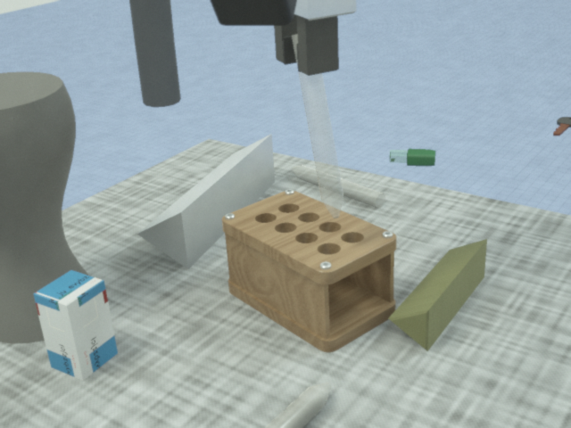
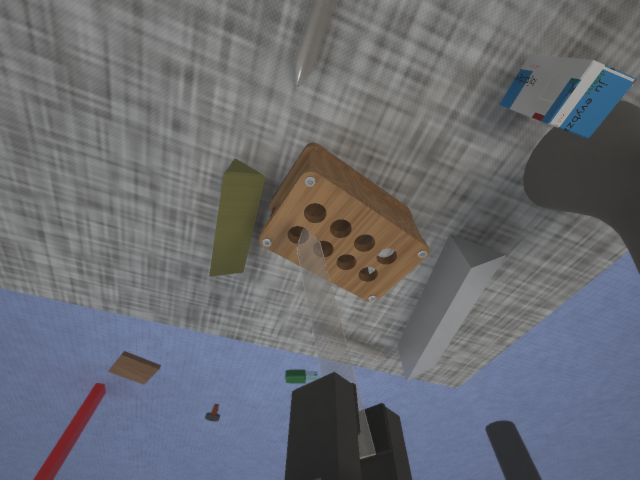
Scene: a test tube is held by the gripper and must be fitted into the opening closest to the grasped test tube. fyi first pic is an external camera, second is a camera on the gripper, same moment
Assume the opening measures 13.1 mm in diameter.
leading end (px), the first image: (336, 217)
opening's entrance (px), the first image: (328, 248)
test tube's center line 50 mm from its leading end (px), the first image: (319, 125)
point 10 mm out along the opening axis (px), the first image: (328, 232)
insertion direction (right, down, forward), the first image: [0.05, 0.90, 0.44]
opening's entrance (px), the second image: (315, 213)
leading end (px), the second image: (305, 230)
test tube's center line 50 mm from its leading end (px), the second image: (324, 317)
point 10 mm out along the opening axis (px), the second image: (314, 222)
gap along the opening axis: 21 mm
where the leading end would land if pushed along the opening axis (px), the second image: (306, 211)
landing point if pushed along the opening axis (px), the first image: (337, 250)
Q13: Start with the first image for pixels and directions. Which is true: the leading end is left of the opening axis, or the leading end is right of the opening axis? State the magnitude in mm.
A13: right, 4 mm
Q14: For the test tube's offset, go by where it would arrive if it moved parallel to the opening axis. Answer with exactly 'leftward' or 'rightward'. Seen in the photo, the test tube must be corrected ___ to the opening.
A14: leftward
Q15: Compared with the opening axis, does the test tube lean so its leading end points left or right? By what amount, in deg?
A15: right, 8.3 deg
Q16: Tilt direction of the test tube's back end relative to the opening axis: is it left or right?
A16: left
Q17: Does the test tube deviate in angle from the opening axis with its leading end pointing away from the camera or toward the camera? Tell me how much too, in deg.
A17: toward, 16.1 deg
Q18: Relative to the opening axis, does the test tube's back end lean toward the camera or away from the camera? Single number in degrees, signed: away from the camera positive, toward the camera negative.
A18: 16.1
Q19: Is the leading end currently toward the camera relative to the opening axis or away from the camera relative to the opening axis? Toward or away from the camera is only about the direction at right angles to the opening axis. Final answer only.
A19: toward
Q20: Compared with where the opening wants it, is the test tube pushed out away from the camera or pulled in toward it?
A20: Pulled in
